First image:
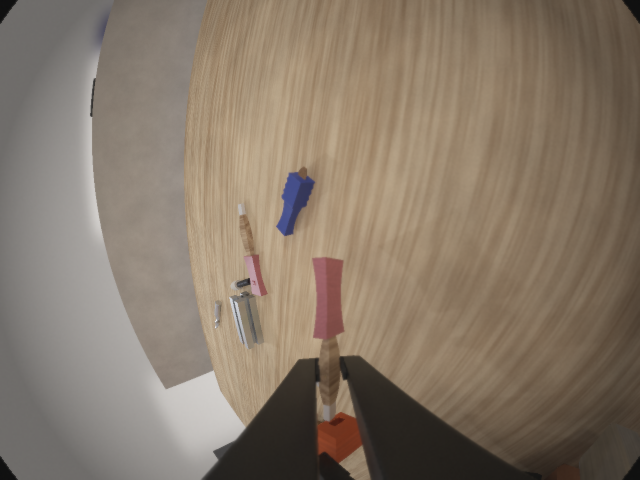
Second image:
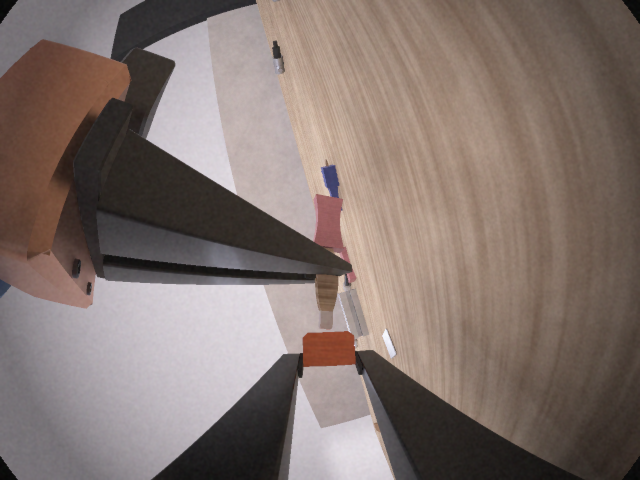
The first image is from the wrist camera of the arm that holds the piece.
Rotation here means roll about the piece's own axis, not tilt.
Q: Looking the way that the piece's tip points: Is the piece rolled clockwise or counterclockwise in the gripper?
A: Clockwise
